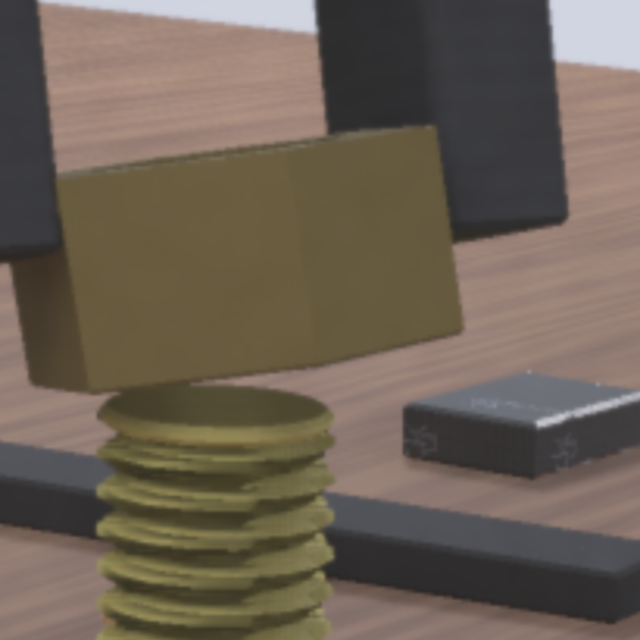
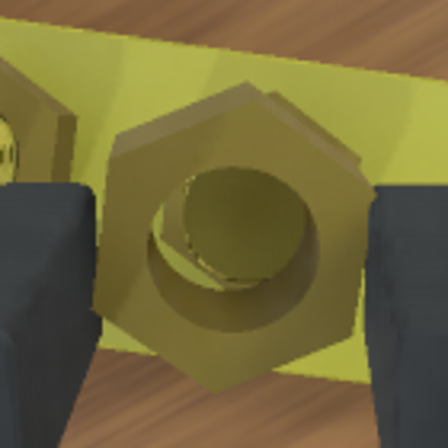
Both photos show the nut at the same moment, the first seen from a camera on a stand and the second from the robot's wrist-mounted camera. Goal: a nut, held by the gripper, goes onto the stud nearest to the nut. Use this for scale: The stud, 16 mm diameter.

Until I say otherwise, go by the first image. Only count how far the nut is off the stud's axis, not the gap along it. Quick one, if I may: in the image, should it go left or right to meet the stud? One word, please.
left

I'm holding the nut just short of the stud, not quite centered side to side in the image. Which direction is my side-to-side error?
Rightward.

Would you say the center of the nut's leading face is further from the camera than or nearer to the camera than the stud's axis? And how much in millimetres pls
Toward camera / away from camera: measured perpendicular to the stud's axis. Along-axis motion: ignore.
0.9 mm further

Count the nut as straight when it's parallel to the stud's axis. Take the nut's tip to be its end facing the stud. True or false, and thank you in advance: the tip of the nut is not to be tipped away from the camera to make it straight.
False

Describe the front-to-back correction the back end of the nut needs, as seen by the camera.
Leaning toward the camera

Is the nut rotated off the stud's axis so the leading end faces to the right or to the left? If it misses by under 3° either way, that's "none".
Right

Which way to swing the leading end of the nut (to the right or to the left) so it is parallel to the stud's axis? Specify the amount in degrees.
10° left

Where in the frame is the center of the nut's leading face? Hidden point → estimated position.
[246, 361]

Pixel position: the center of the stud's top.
[217, 405]

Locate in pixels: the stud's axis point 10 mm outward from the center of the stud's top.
[219, 254]

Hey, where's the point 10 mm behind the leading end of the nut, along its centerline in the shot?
[223, 209]

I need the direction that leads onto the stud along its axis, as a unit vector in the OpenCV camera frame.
[-0.06, 0.96, 0.29]

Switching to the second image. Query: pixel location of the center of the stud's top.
[249, 215]

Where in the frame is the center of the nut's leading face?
[228, 216]

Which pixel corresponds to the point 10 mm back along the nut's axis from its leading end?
[232, 241]

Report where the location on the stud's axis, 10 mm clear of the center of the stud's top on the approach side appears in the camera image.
[244, 222]

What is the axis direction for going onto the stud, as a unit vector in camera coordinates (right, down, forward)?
[-0.01, -0.08, 1.00]

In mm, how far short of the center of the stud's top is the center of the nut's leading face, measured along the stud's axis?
2.9 mm

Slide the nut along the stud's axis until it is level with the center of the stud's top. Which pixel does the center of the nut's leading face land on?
[230, 214]

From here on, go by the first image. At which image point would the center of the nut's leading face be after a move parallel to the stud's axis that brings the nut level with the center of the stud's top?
[245, 403]

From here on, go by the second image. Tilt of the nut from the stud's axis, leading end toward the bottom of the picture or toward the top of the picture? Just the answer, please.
Up

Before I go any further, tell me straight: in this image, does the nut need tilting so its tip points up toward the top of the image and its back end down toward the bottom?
No

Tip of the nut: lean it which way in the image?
Right
